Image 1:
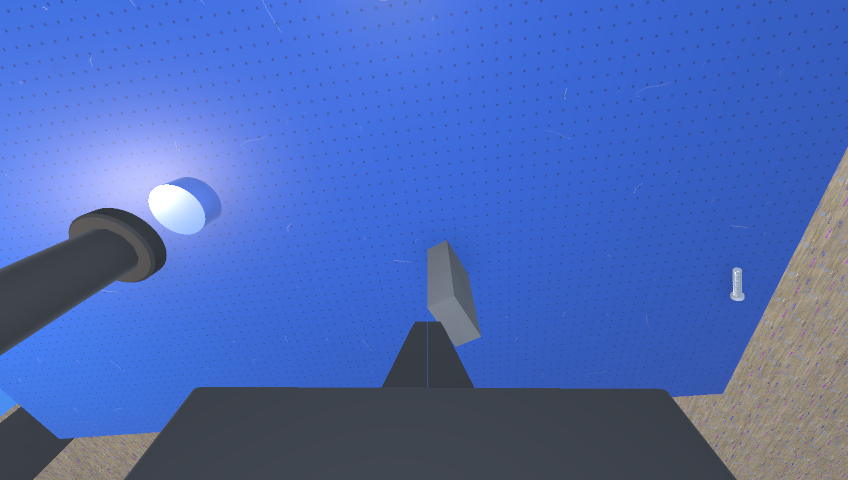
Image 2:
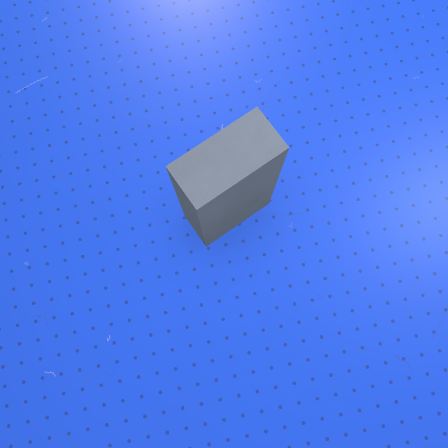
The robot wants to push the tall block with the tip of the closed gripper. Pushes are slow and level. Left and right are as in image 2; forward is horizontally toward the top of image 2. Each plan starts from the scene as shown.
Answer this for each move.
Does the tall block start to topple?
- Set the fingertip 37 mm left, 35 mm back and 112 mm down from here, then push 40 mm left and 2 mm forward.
Yes.
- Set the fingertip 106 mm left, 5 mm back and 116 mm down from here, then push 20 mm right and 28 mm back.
Yes.
